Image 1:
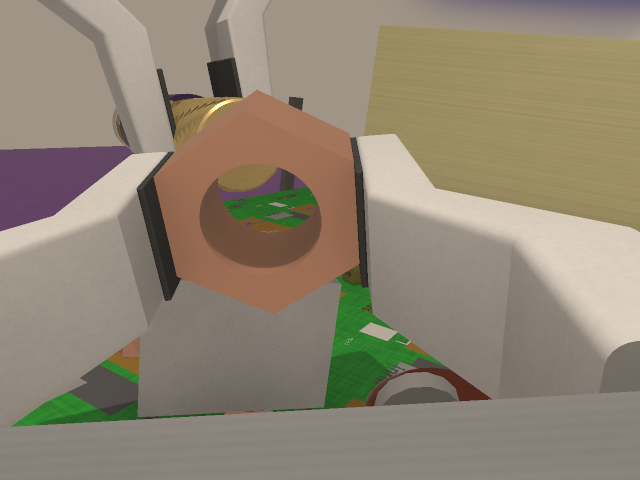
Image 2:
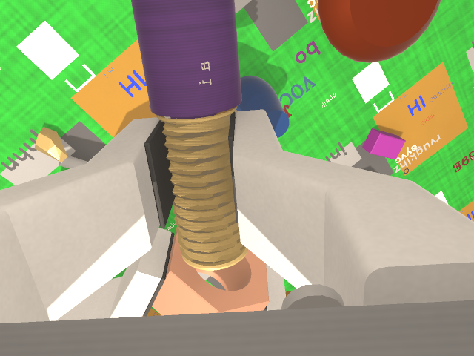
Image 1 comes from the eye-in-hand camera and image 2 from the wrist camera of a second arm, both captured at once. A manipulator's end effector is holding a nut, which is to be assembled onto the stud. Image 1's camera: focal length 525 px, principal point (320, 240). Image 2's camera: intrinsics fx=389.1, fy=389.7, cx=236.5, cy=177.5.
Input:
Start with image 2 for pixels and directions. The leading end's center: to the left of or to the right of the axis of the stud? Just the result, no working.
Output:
Right

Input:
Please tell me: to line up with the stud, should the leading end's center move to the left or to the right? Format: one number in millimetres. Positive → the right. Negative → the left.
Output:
-2

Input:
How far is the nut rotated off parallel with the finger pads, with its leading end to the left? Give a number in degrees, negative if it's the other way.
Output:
0

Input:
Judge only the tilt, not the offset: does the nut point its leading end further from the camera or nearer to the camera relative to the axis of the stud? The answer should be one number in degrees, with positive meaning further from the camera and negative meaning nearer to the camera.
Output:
-12

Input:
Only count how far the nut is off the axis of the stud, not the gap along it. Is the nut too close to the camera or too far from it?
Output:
Too far

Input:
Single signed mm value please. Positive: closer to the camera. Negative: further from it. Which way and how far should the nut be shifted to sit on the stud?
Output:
7

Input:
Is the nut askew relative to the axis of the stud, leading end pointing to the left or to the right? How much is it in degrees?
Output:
28° right
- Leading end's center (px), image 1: (269, 185)
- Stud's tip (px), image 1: (241, 146)
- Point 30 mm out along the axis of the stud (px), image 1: (305, 160)
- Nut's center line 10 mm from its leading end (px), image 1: (264, 205)
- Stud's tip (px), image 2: (215, 250)
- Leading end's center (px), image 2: (222, 263)
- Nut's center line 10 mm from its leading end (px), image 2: (210, 283)
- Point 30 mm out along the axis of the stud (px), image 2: (225, 327)
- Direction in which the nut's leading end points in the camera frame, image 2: [0.41, -0.76, -0.51]
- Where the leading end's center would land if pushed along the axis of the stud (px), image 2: (218, 236)
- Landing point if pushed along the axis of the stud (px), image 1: (251, 178)

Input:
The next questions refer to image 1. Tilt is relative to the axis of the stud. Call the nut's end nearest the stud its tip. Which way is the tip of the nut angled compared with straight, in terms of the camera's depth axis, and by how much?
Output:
Away from the camera, 23°

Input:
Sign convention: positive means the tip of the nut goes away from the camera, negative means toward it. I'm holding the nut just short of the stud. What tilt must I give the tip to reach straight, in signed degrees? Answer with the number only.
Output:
-23
